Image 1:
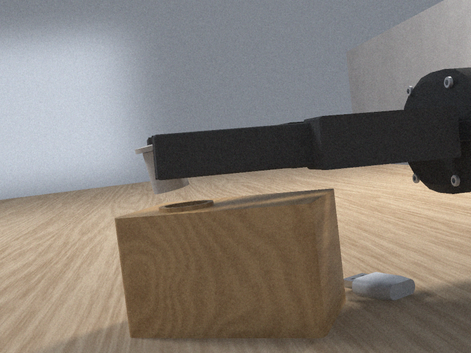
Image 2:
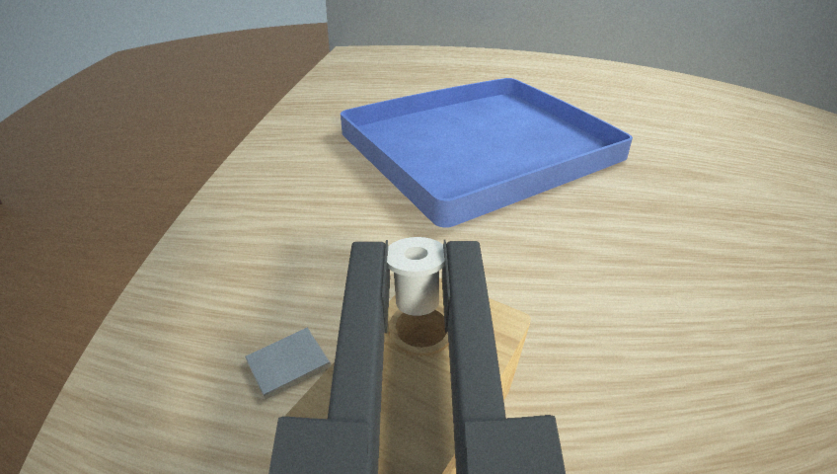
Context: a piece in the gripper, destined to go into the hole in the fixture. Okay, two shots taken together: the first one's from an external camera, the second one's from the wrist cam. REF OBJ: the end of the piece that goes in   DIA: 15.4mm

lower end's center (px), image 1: (171, 188)
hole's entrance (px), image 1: (186, 204)
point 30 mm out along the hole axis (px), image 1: (177, 134)
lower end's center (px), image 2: (417, 301)
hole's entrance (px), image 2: (421, 326)
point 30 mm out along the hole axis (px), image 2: (421, 264)
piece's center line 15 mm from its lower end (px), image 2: (416, 266)
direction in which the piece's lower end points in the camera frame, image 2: [0.03, 0.87, 0.49]
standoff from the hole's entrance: 7 mm
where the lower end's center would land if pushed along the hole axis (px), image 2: (417, 314)
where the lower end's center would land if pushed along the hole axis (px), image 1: (173, 206)
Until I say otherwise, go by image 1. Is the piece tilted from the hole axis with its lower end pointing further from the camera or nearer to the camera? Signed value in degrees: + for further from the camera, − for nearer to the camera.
+2
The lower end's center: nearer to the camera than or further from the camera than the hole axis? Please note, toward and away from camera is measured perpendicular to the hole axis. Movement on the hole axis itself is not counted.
nearer
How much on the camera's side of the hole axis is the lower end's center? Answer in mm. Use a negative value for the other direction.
+2
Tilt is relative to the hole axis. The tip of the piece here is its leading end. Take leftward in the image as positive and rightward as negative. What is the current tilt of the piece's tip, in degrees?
-9°
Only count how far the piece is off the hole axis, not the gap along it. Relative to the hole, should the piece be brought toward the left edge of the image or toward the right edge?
It should be brought toward the right edge.
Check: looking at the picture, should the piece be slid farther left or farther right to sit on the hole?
Farther right
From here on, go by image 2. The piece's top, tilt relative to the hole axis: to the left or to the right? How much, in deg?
1 deg left
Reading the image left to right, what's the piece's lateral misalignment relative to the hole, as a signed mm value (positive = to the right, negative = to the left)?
-1 mm
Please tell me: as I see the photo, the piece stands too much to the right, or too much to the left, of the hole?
Too much to the left
